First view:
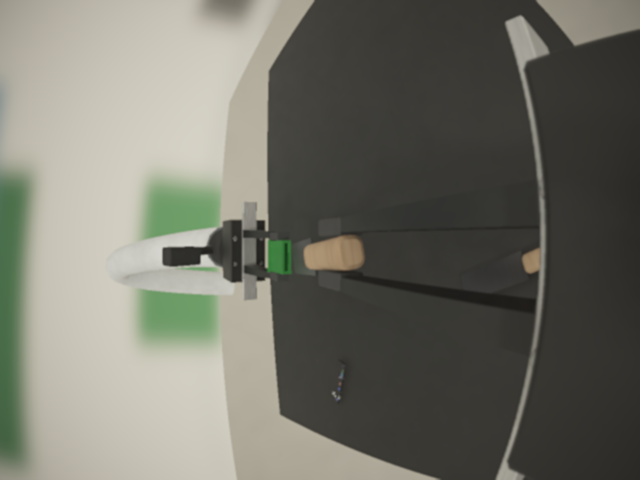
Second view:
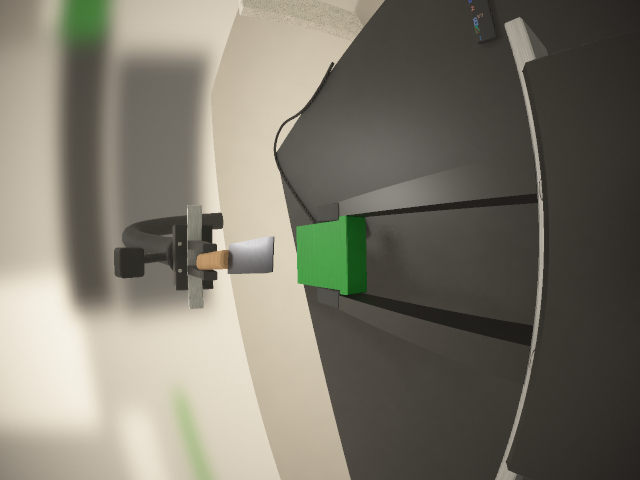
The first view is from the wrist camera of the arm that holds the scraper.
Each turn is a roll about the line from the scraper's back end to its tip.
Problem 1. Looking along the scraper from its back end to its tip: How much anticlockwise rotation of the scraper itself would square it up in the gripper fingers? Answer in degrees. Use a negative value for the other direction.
-7
